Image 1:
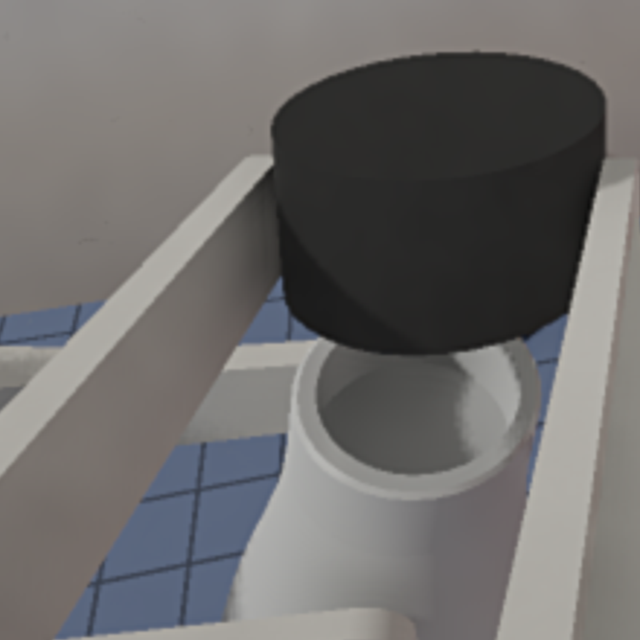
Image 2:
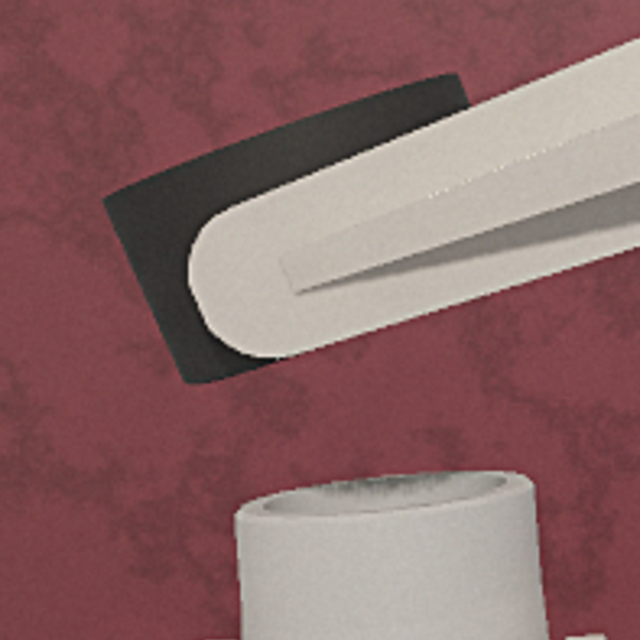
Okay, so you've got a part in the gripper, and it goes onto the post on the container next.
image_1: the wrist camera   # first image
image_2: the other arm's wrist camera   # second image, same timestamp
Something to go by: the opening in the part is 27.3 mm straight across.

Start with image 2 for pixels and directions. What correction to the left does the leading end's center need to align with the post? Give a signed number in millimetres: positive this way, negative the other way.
-1.1
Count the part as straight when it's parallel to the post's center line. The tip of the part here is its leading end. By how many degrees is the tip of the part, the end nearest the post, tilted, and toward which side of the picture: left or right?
18.0° to the right
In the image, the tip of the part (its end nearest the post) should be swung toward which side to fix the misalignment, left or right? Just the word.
left
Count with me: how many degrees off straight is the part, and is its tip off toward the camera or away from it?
5.0 degrees, away from the camera.
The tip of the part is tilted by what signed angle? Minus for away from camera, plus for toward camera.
-5.0°
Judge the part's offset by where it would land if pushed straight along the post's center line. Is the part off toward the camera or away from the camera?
away from the camera
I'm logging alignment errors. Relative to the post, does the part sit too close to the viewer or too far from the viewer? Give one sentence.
It sits too far from the viewer.
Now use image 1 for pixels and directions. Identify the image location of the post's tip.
[420, 386]
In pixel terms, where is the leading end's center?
[449, 265]
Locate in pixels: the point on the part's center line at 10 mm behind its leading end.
[446, 174]
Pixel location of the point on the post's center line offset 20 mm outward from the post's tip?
[441, 246]
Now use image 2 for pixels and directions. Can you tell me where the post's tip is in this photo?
[387, 492]
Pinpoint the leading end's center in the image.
[361, 313]
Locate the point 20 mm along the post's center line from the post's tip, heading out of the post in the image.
[370, 269]
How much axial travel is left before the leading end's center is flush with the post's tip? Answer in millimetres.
16.2 mm
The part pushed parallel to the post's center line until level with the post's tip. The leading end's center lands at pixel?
[374, 491]
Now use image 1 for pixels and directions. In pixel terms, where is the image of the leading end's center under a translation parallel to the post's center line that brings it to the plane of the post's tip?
[432, 375]
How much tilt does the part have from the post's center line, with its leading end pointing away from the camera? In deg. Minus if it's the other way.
-15.8
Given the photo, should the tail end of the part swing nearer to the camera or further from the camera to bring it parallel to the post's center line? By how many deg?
Nearer, 15.8 degrees
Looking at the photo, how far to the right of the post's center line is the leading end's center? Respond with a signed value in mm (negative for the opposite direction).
1.1
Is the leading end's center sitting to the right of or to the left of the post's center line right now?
Right
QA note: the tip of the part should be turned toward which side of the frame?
Left
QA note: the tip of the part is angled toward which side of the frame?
Right
